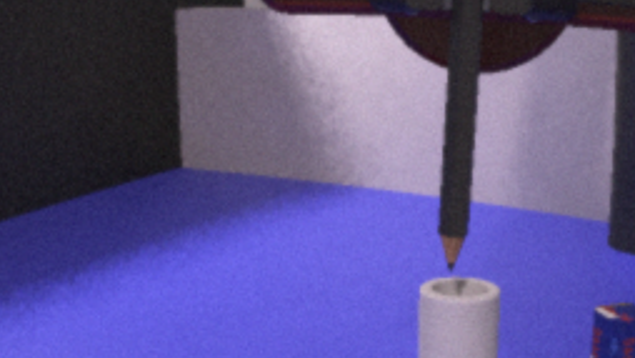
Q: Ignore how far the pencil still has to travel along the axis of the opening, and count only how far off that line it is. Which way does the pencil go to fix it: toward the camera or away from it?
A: Away from the camera, 5.2 mm.

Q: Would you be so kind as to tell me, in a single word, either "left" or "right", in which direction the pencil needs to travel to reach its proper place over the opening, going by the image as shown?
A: right

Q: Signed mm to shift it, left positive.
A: -2.5 mm

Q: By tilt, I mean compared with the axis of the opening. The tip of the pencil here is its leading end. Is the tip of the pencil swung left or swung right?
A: It's swung left.

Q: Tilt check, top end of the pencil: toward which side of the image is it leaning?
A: Right
